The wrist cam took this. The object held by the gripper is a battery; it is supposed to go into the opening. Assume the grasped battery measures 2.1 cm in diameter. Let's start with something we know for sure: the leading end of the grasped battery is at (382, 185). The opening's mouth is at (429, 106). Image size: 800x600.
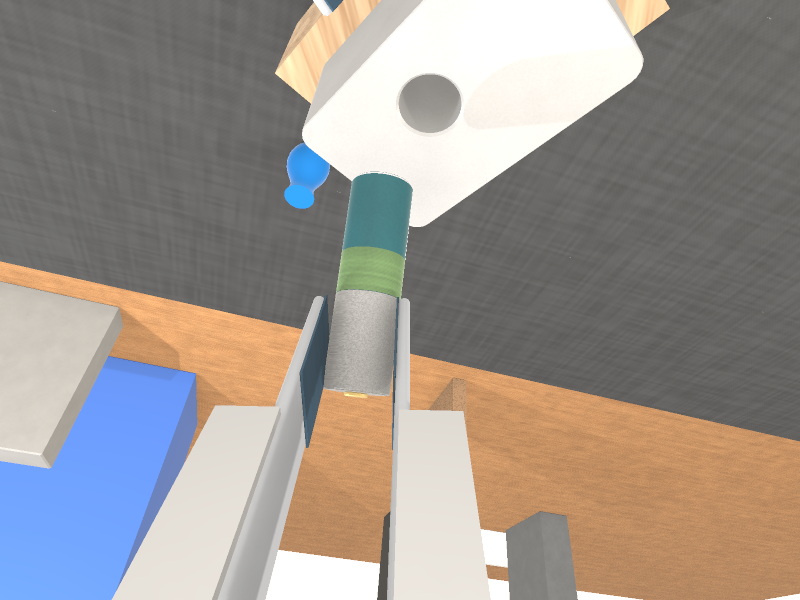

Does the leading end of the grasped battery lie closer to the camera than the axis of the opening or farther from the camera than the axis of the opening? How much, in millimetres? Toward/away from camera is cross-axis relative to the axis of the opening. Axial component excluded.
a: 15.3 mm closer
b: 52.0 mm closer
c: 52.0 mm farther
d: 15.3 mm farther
d
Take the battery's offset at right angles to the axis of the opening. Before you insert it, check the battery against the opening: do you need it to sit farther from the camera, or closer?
Closer
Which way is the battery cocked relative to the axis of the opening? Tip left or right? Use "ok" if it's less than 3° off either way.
ok
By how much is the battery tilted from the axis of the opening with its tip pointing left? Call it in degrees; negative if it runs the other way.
-1
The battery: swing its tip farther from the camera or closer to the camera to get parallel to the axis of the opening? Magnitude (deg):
26° farther
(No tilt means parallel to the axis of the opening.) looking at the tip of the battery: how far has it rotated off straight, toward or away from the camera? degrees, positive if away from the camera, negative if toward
-26°
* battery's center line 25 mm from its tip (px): (373, 255)
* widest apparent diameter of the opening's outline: 63 px
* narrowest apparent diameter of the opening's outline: 58 px
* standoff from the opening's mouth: 26.9 mm
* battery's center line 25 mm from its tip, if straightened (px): (375, 236)
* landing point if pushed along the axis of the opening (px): (389, 140)
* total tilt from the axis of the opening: 26°
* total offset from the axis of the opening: 20.3 mm
